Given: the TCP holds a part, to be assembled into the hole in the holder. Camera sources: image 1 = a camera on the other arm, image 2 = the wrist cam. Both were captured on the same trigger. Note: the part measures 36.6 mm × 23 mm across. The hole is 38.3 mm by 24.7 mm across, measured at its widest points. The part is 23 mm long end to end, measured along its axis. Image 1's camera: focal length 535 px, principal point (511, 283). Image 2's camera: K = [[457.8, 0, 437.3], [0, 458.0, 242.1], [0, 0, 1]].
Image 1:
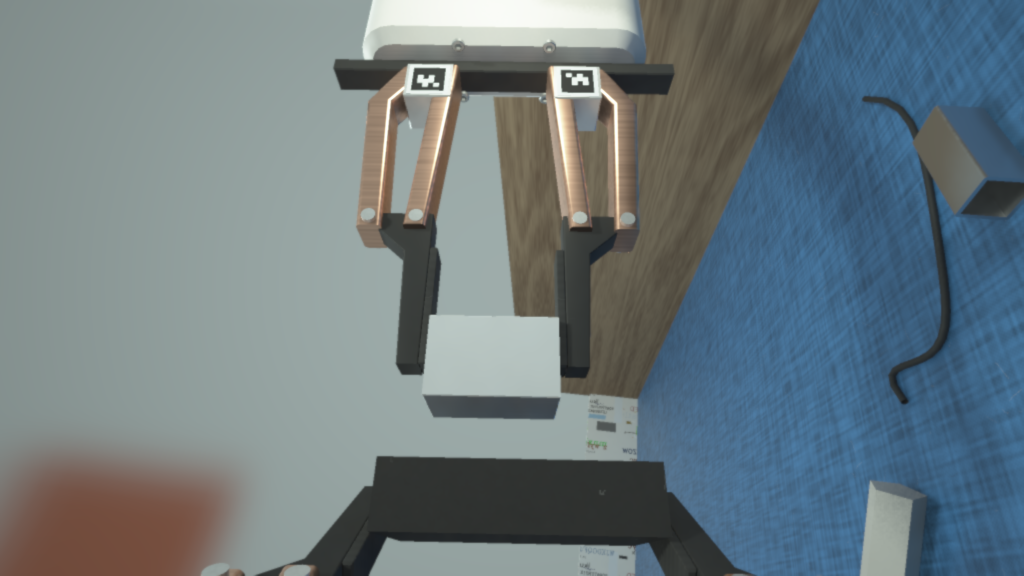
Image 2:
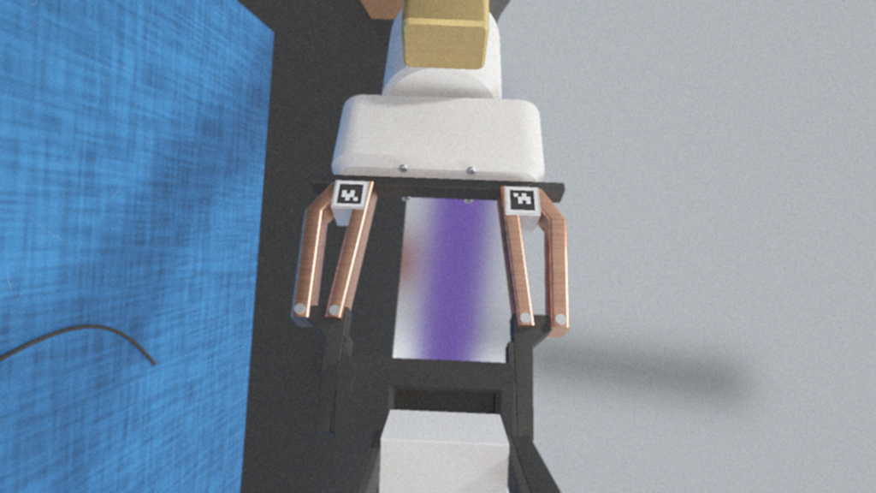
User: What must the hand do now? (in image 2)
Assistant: It's lined up and straight, so guide it straight in.
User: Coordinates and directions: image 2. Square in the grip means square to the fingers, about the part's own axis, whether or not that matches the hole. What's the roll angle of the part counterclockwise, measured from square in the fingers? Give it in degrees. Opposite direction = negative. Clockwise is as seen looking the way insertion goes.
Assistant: 0
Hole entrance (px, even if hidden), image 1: (490, 472)
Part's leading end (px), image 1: (492, 408)
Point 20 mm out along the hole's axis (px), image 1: (492, 398)
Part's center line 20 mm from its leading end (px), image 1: (494, 342)
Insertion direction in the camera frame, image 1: [-0.02, 0.88, -0.48]
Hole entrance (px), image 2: (443, 425)
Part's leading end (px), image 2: (443, 446)
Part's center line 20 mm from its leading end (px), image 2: (443, 476)
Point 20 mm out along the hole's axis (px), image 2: (443, 449)
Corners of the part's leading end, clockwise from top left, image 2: (390, 409), (499, 414), (496, 483), (387, 478)
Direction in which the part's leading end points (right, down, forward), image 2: [0.02, 0.00, 1.00]
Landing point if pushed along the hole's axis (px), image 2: (443, 425)
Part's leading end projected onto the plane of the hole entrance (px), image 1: (490, 472)
